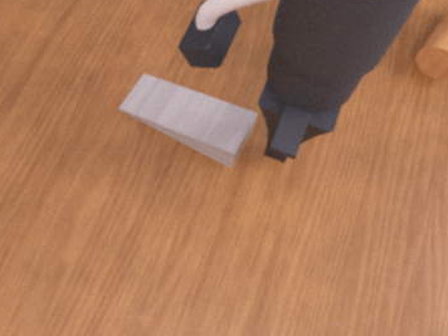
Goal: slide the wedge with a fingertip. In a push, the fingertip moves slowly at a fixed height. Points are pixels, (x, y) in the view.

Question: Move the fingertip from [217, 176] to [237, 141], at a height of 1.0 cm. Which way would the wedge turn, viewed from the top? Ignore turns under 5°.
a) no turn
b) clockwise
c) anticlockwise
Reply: c
